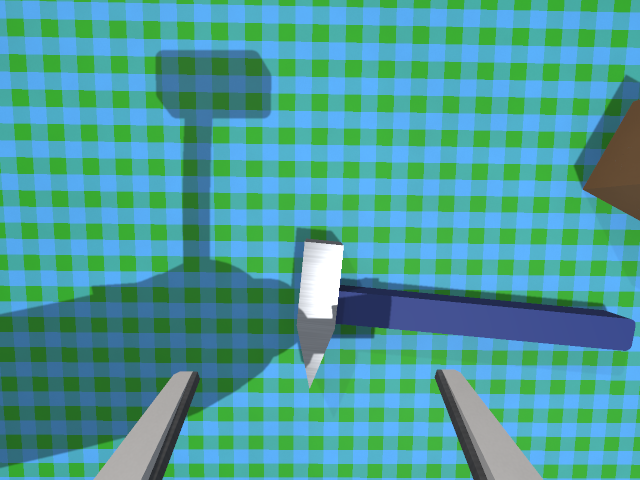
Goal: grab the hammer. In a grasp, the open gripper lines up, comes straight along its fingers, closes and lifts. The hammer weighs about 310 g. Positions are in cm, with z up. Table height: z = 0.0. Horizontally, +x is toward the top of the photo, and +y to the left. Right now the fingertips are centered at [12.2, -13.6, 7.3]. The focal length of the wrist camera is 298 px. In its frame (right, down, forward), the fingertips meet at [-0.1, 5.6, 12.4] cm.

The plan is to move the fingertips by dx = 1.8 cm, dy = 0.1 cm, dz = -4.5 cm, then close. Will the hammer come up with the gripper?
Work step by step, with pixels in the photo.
Open fingertips: [227, 300] and [402, 299]
Their height above the table: 2.9 cm
Way in: clear.
Between the pads: nothing. They close 0.6 cm short of it.
Answer: No.
